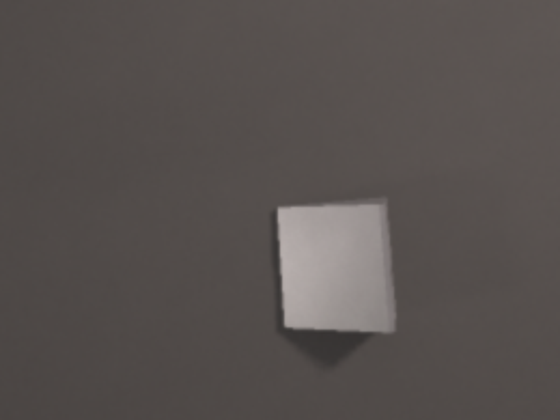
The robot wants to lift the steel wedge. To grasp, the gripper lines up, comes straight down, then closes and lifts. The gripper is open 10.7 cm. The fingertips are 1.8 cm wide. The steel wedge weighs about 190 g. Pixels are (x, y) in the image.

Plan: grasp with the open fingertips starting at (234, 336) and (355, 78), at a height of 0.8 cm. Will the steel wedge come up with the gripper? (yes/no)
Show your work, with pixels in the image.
Way in: clear.
The fingers overlap it by 0.4 cm from their tips.
They meet a corner or a slope.
That's too steep for friction to hold.
Answer: no
